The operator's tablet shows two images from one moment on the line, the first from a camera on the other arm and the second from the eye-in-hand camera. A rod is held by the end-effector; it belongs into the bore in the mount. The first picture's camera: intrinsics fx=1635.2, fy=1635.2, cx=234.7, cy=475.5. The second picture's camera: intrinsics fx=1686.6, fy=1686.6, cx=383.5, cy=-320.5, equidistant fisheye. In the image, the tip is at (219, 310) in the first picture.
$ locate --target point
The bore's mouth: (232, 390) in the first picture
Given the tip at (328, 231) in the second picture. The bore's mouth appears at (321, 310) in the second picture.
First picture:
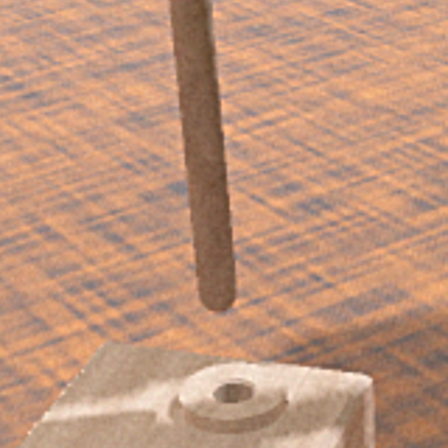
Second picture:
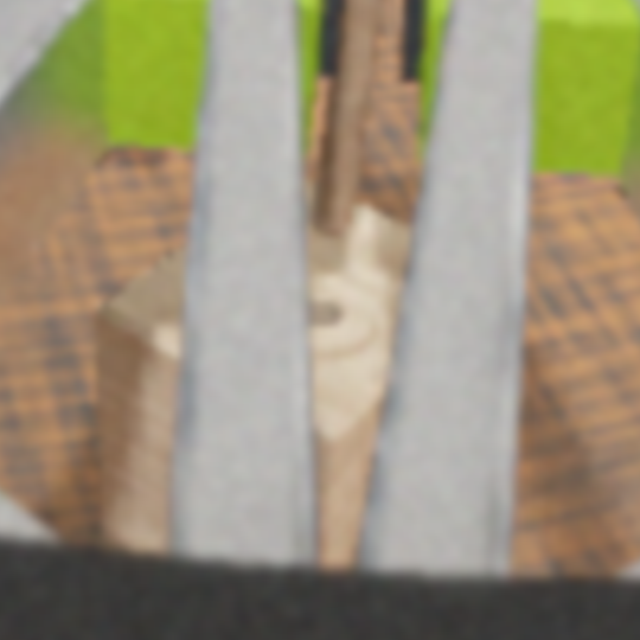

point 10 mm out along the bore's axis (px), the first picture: (227, 324)
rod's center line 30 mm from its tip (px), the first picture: (197, 80)
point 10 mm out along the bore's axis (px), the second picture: (324, 248)
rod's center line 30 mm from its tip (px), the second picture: (359, 24)
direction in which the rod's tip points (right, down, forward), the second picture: [-0.13, 0.94, 0.33]
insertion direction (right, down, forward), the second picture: [-0.06, 0.94, 0.33]
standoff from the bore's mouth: 12.0 mm
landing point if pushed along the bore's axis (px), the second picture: (324, 305)
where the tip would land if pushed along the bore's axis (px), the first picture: (225, 390)
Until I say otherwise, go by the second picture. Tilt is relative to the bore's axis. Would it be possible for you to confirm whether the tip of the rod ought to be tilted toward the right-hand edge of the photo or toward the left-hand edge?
It ought to be tilted toward the right-hand edge.
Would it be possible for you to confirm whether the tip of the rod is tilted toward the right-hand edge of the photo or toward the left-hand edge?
It is tilted toward the left-hand edge.
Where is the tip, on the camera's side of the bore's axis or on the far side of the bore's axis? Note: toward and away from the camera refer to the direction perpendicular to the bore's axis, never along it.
far side
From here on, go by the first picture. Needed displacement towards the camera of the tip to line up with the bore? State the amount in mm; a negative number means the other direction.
0.2
